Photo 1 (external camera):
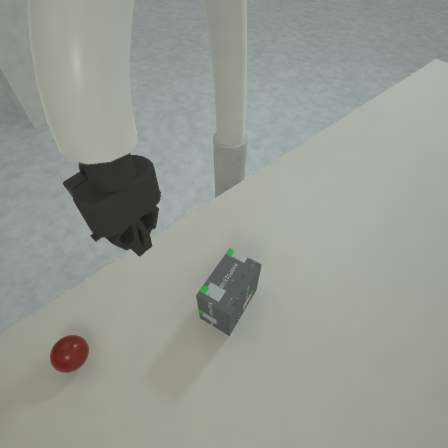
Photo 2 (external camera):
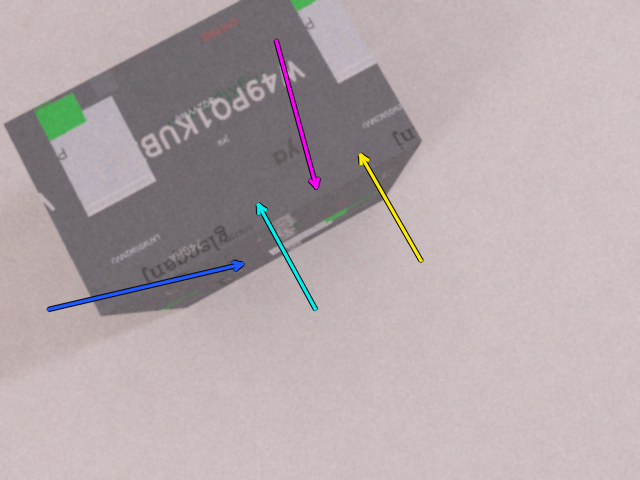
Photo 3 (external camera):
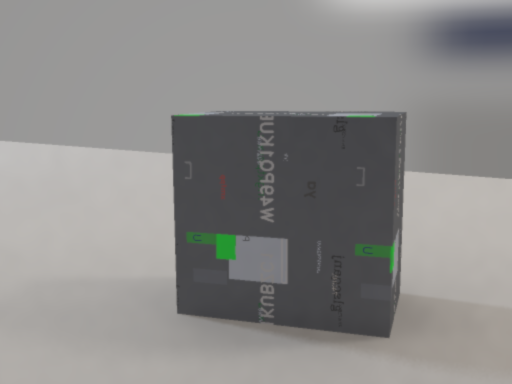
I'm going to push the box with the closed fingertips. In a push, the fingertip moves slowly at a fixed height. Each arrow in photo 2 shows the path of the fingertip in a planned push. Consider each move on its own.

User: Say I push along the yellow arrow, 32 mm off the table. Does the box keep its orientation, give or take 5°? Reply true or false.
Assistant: false

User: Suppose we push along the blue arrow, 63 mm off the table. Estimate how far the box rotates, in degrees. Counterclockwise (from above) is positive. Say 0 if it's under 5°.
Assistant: 31
